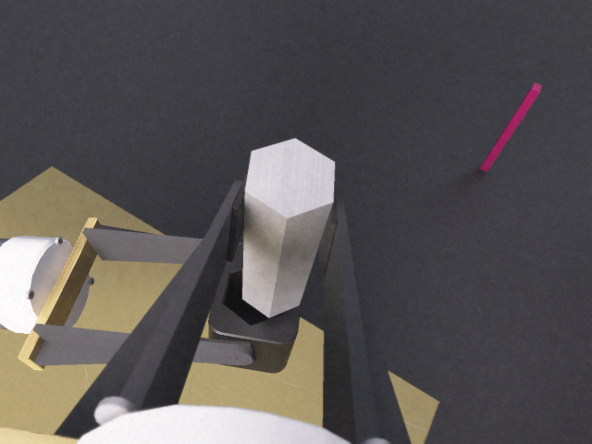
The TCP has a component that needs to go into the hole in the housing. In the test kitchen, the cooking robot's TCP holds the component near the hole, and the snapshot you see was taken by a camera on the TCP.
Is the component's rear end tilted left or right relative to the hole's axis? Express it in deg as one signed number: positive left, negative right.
1.0
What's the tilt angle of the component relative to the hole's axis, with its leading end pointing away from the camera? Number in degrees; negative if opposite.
6.4
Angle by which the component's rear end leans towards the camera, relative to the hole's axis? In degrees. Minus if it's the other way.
6.4
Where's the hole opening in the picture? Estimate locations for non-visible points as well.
[256, 292]
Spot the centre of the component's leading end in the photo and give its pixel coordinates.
[272, 286]
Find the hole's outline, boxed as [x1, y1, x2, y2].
[224, 264, 287, 322]
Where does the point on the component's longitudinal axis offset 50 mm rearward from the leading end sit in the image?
[280, 239]
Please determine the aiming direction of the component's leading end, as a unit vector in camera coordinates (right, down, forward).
[-0.11, 0.51, 0.85]
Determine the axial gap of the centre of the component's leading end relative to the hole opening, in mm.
8 mm
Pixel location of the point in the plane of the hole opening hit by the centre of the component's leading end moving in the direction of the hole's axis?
[271, 294]
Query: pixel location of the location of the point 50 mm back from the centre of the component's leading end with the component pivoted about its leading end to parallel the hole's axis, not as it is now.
[284, 228]
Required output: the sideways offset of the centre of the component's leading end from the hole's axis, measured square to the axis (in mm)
7 mm
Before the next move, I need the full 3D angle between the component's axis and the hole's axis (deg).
6.5°
